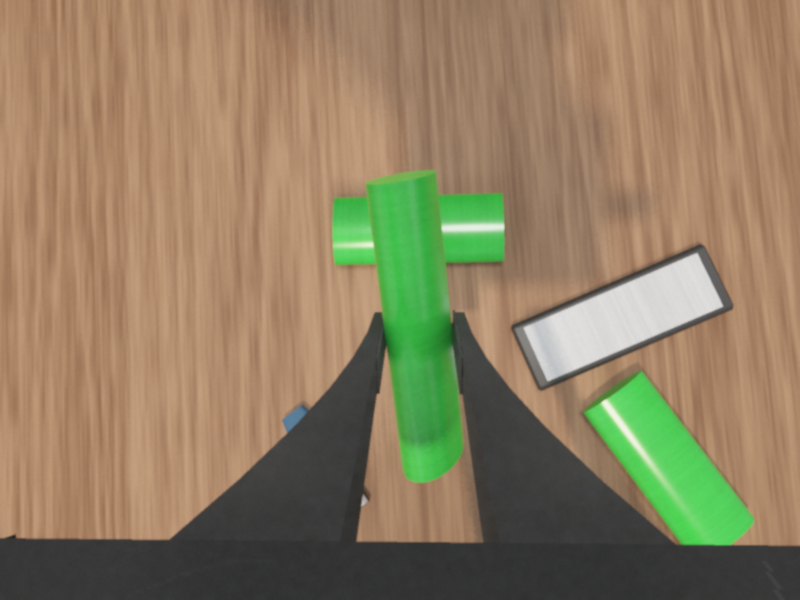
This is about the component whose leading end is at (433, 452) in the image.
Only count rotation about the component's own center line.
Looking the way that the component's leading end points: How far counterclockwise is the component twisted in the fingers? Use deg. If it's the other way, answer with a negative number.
-16.0
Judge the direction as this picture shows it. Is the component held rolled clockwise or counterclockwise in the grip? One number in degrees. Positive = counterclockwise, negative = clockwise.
-16.0
